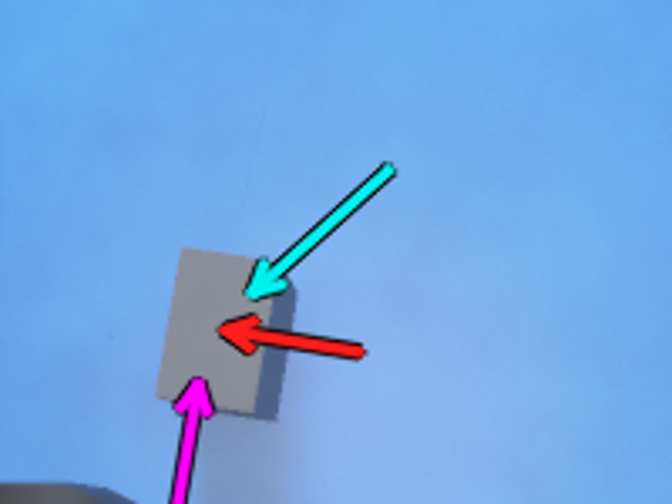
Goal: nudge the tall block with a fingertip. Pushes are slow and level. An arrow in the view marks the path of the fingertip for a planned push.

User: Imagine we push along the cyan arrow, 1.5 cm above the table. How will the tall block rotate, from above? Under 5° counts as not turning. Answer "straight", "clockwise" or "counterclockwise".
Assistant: counterclockwise
